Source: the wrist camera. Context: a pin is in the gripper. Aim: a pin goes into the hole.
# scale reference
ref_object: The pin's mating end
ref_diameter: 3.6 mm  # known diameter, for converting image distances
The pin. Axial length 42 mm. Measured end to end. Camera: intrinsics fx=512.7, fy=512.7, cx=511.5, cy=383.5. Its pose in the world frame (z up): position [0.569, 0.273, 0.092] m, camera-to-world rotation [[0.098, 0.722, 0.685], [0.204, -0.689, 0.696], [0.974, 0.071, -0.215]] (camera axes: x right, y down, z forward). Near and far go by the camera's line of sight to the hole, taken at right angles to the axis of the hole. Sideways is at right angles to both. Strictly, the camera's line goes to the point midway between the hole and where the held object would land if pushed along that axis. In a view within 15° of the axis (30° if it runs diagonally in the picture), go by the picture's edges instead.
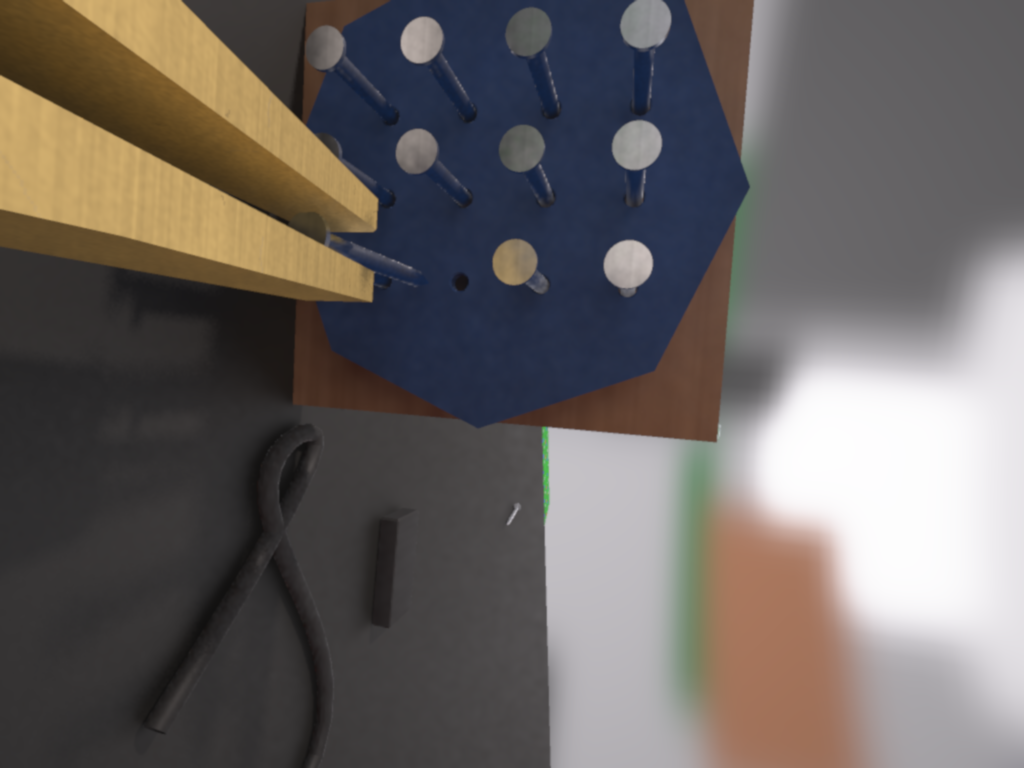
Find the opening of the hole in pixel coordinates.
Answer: (459, 282)
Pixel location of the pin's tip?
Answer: (427, 282)
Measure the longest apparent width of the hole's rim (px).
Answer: 18
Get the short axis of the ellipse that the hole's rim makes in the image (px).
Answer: 16
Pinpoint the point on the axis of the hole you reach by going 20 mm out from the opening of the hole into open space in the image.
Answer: (426, 267)
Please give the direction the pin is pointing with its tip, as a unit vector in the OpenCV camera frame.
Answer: [0.31, -0.01, 0.95]
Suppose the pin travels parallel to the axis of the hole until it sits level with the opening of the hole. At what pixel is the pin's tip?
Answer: (429, 283)
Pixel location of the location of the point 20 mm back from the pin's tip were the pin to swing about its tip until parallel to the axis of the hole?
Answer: (388, 267)
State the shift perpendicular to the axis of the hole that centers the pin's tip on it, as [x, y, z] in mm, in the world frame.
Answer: [-0.4, 0.3, 7.5]
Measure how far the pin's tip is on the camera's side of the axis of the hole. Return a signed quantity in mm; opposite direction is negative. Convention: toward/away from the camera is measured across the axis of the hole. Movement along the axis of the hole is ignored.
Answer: -6.9
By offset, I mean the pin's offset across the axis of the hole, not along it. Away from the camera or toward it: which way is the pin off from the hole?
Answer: away
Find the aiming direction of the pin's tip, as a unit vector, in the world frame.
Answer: [0.68, 0.73, 0.09]
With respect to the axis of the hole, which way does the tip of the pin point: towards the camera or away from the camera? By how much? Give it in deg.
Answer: 5.6° towards
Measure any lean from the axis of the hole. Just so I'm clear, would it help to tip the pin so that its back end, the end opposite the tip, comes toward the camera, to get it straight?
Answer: Yes
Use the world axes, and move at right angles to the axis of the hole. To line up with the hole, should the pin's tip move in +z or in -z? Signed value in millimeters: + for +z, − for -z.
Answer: 7.5
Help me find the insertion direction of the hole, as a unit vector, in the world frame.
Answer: [0.66, 0.75, 0.00]
